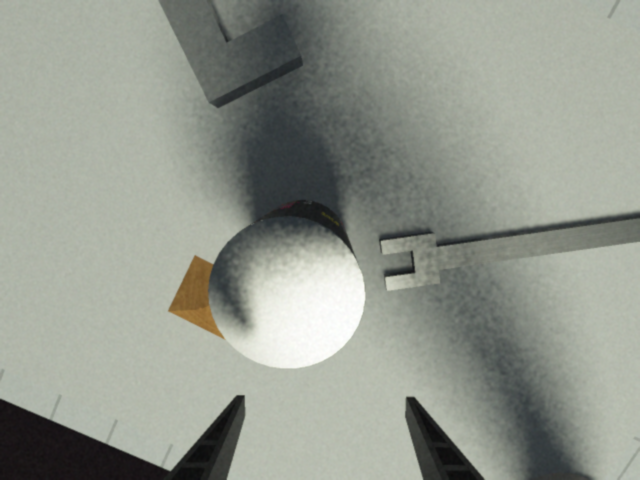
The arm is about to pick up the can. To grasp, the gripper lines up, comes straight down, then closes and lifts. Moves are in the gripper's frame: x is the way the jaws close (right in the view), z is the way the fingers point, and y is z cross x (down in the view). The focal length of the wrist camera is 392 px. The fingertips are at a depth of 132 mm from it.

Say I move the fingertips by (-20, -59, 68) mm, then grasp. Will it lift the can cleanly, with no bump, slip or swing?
No.

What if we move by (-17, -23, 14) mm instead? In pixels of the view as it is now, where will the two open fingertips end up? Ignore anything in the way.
(203, 324) and (352, 325)

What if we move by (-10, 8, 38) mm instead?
(241, 372) and (364, 373)
